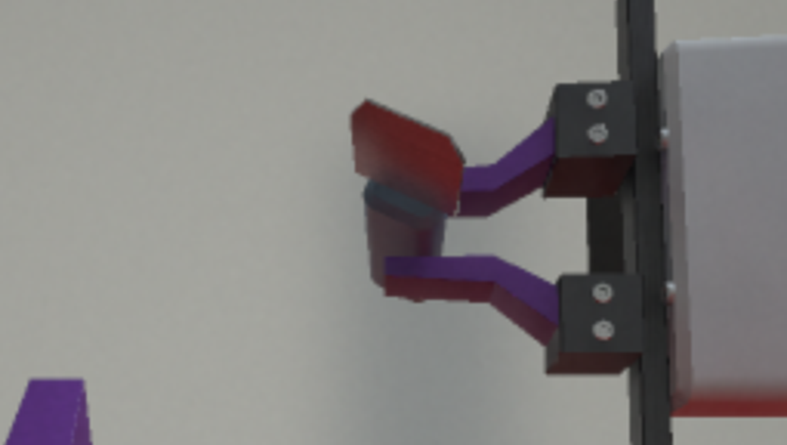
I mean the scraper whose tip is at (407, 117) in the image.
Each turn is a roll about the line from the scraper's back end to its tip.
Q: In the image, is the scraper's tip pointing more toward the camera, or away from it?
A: Toward
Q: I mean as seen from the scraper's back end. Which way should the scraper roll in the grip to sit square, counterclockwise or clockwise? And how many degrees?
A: 27° clockwise
